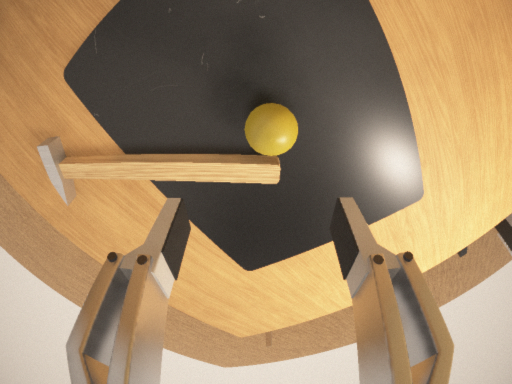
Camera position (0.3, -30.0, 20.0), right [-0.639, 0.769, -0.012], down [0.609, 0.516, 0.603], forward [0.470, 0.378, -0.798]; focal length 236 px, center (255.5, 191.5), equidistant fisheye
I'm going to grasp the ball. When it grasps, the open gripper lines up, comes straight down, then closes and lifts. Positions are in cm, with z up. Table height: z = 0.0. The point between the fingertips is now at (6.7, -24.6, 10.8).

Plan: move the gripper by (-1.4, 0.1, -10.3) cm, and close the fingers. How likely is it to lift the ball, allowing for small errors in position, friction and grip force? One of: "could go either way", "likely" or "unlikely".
likely

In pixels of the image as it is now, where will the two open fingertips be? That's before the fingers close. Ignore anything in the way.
(226, 125) and (315, 126)

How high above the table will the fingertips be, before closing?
0.6 cm
